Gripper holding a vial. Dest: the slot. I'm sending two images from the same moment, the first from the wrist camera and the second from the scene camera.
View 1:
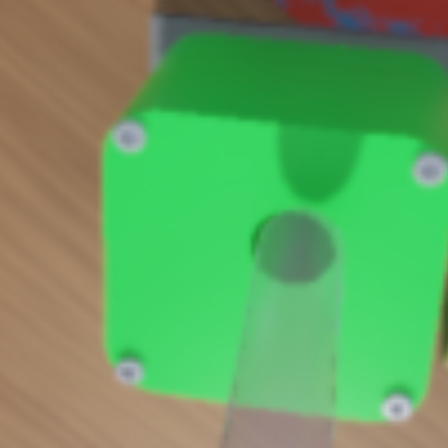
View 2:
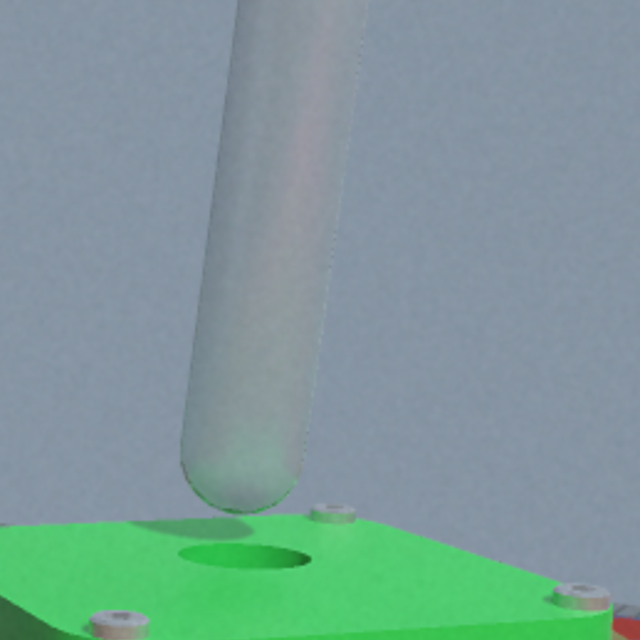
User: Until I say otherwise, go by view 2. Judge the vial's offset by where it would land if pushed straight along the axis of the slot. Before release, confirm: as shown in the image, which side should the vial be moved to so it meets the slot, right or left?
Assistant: Right
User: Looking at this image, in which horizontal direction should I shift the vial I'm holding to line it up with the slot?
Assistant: To the right.
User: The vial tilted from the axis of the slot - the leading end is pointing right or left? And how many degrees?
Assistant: left, 6 degrees
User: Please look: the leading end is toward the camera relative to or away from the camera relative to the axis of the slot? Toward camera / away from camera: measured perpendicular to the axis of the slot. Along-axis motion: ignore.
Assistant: away
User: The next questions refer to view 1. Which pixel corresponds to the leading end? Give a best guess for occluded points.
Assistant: (303, 228)
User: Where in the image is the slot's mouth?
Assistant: (292, 248)
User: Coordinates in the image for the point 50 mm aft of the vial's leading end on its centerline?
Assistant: (281, 409)
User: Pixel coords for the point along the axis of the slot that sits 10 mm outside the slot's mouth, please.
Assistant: (285, 275)
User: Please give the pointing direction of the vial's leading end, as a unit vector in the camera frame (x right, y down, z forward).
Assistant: [0.13, -0.36, 0.93]
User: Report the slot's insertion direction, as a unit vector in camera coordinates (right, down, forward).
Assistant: [0.19, -0.27, 0.94]
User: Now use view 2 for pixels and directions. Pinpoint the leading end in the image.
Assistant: (233, 511)
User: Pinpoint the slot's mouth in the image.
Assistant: (244, 556)
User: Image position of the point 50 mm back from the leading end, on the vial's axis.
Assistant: (286, 123)
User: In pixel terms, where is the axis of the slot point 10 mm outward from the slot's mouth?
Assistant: (247, 477)
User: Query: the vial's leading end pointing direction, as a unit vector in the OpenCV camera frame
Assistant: [-0.11, 0.98, 0.17]
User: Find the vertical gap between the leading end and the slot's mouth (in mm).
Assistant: 4.3 mm
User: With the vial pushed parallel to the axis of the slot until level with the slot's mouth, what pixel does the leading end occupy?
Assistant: (232, 544)
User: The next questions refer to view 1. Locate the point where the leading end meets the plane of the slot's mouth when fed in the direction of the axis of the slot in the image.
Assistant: (305, 217)
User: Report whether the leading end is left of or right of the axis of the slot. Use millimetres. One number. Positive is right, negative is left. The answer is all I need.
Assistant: 0.9
